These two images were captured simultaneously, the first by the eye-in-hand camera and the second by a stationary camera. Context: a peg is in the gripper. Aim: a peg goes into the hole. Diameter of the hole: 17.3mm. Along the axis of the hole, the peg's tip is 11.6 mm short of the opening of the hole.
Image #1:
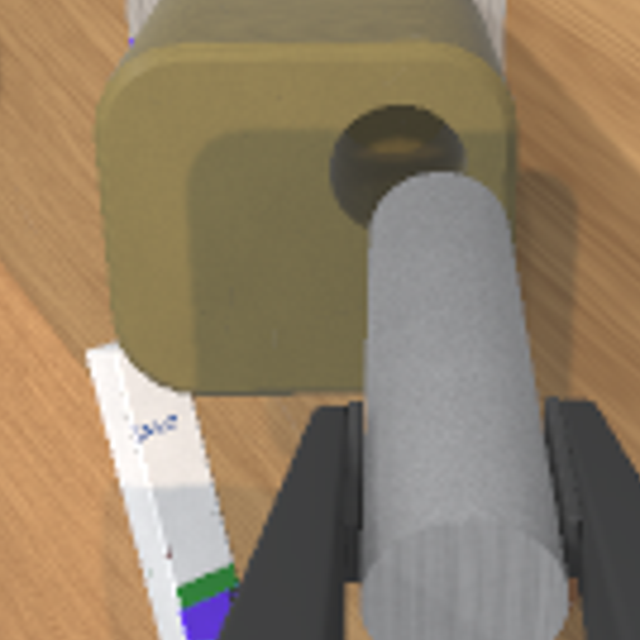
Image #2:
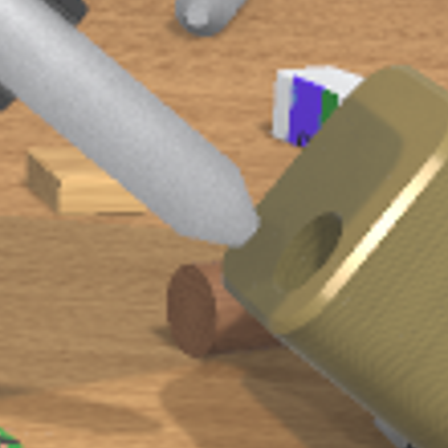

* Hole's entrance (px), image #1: (398, 172)
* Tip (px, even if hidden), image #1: (436, 199)
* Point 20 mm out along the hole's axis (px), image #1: (403, 230)
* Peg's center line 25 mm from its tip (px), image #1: (444, 307)
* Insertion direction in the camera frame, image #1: [-0.03, -0.41, 0.91]
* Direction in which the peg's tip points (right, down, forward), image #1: [-0.01, -0.51, 0.86]
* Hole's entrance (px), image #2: (307, 252)
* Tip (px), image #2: (247, 233)
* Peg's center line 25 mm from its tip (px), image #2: (142, 144)
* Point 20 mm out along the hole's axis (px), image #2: (227, 186)
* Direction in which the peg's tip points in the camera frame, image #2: [0.73, 0.62, 0.30]
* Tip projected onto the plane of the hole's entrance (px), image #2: (293, 271)
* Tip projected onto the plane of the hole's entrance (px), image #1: (432, 167)

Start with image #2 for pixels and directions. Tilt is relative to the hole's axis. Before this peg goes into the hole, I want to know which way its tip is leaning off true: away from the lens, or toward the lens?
Toward the lens

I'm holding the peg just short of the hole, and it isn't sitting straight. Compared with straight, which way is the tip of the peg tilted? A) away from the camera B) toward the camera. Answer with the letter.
B

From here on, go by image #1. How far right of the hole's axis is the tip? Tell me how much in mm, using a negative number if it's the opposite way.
+4.2
